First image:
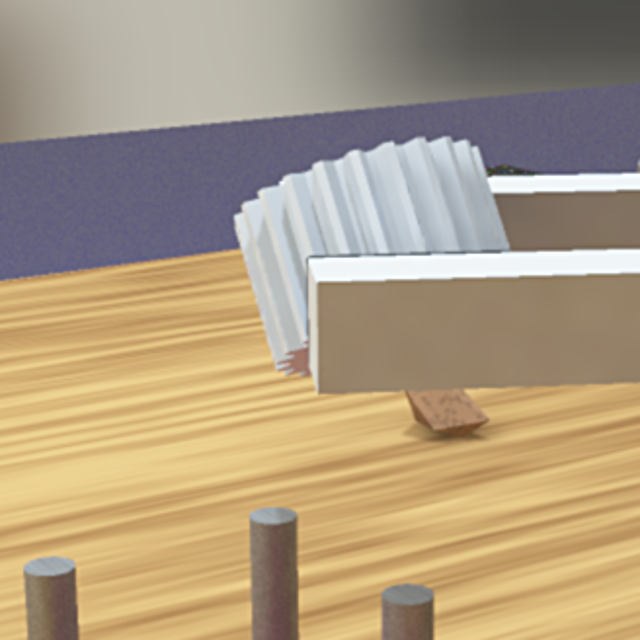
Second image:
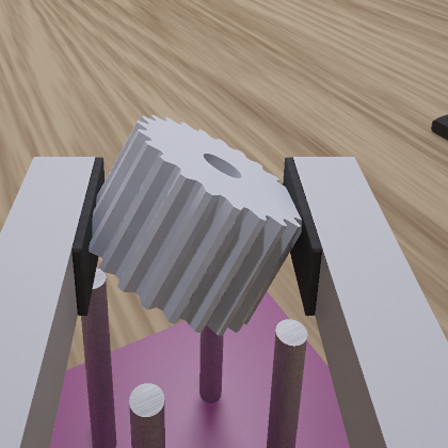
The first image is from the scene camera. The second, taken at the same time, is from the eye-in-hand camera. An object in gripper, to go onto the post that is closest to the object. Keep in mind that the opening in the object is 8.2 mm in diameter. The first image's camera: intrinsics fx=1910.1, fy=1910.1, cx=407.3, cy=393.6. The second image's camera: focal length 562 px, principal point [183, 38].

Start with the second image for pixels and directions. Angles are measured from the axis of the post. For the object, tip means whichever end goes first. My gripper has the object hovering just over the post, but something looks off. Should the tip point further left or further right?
Further right.

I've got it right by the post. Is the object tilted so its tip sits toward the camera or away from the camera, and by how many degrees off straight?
Tip toward the camera, 13°
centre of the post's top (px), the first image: [408, 594]
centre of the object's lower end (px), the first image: [400, 333]
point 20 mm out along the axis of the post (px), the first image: [408, 460]
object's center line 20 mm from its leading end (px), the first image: [360, 199]
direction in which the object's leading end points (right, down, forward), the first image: [0.28, 0.94, -0.17]
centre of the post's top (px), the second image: [146, 399]
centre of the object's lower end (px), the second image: [168, 262]
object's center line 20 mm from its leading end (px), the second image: [218, 172]
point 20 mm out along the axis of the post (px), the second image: [144, 330]
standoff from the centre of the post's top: 37.0 mm
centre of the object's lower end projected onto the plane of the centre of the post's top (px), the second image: [169, 397]
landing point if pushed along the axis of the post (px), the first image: [400, 581]

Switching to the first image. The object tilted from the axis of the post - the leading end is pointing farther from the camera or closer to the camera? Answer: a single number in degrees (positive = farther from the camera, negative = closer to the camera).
-27

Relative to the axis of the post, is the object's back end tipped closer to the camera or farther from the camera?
farther

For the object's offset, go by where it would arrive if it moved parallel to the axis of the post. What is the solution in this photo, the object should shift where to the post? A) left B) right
B

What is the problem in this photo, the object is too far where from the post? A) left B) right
A
